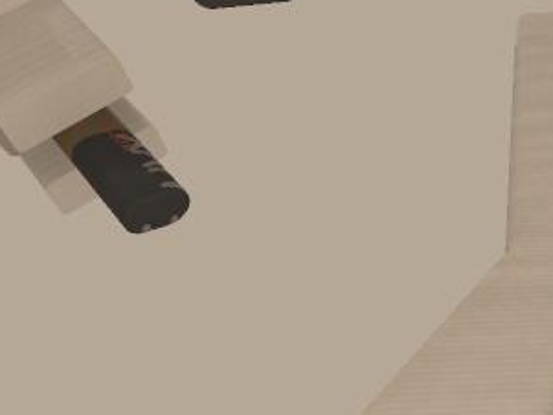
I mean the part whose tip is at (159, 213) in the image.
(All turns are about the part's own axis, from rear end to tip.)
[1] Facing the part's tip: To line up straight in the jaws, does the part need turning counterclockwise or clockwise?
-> counterclockwise
